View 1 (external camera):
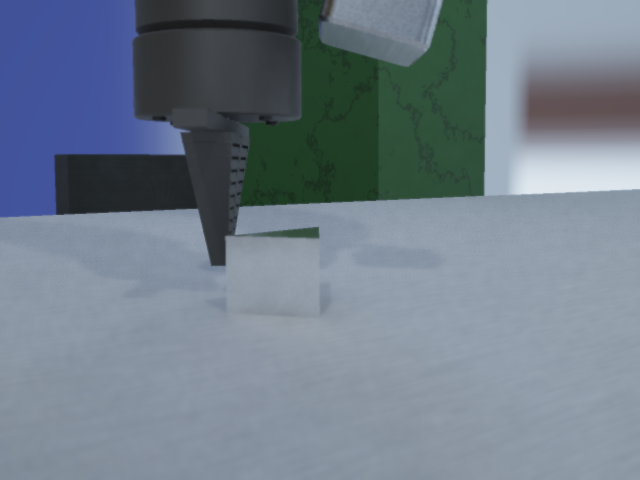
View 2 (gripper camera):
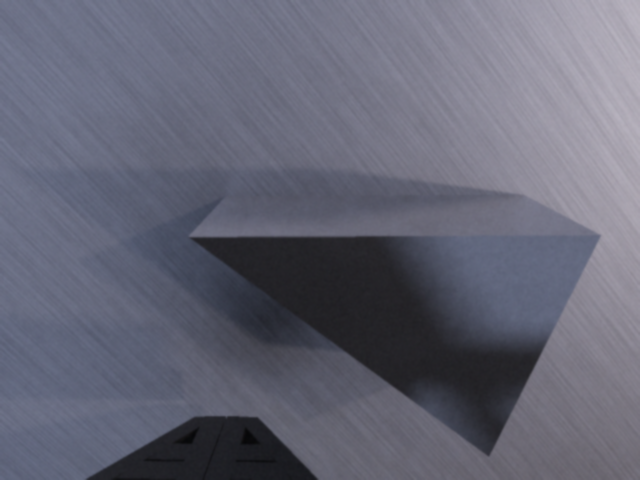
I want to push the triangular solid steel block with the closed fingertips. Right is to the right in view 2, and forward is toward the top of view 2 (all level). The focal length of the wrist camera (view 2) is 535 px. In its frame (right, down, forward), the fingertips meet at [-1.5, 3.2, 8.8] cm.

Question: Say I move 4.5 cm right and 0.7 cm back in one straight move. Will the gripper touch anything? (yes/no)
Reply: no
